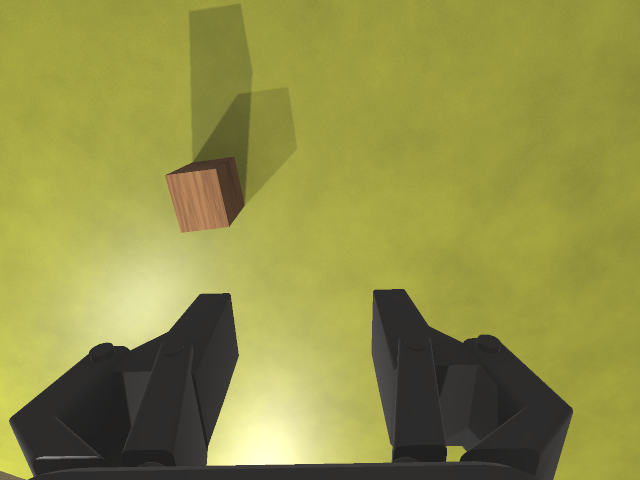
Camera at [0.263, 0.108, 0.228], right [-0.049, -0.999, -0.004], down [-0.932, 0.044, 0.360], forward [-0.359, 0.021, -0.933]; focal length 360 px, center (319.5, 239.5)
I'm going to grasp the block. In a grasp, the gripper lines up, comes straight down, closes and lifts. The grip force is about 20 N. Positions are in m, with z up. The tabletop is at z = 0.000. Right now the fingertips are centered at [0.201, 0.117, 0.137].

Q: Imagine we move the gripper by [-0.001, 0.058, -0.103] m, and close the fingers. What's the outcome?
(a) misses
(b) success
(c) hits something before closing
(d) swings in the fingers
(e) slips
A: b

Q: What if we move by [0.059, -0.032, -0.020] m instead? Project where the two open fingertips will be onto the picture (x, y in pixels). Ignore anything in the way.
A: [333, 111] and [474, 106]

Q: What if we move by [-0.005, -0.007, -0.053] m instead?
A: [279, 265] and [372, 263]

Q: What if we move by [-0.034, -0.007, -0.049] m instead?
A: [282, 325] and [372, 323]

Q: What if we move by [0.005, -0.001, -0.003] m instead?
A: [237, 307] and [372, 304]
